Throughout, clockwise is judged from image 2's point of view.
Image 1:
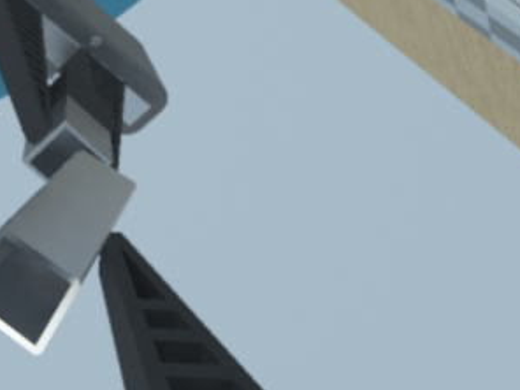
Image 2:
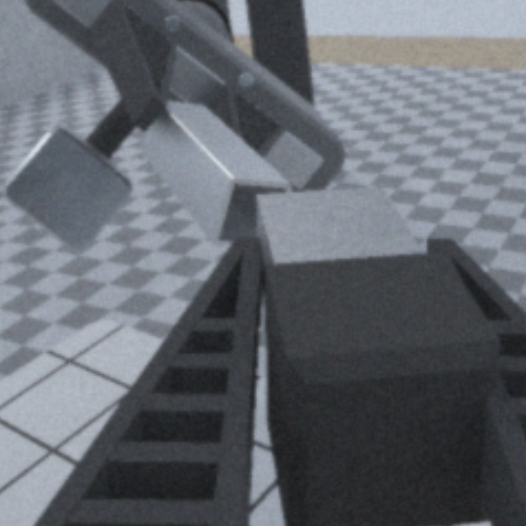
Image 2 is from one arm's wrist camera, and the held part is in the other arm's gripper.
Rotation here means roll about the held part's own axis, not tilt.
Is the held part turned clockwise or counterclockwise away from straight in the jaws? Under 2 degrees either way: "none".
counterclockwise
